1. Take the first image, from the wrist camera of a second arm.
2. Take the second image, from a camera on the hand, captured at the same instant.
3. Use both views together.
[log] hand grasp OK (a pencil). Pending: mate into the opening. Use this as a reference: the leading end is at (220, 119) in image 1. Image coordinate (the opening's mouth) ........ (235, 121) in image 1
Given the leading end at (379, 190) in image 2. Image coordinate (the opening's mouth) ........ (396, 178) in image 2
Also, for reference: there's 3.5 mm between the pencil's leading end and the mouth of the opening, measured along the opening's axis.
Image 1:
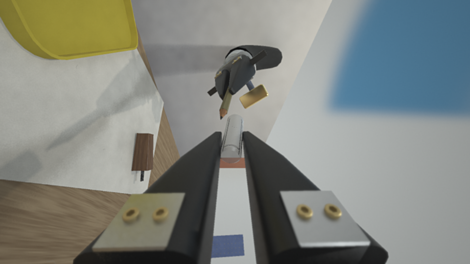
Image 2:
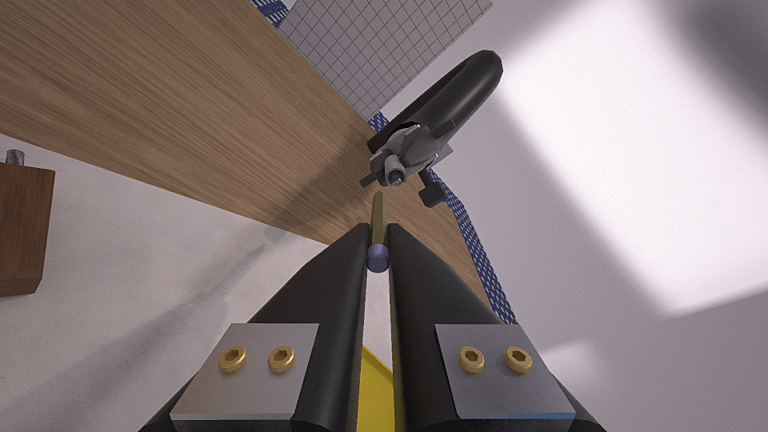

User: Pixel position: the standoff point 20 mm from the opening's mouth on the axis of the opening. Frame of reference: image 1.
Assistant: (236, 111)
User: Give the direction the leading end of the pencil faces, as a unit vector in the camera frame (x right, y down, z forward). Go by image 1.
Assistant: [-0.09, 0.55, -0.83]
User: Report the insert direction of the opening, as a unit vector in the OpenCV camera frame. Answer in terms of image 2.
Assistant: [-0.01, -0.42, 0.91]
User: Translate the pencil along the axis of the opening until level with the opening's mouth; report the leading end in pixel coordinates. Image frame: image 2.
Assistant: (379, 188)
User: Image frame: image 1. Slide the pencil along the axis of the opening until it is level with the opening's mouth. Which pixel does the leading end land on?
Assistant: (220, 121)
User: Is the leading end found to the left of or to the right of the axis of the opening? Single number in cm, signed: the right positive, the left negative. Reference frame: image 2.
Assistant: -1.3
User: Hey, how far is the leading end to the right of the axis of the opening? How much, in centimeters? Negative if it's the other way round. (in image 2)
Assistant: -1.3
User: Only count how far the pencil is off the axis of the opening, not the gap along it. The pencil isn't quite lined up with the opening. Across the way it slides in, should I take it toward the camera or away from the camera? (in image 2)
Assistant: toward
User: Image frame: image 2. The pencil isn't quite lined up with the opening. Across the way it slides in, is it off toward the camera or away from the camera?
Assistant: away
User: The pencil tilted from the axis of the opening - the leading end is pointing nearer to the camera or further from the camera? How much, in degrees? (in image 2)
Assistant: further, 1 degree
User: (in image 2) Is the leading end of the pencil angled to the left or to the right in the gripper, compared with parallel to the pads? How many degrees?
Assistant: 0 degrees
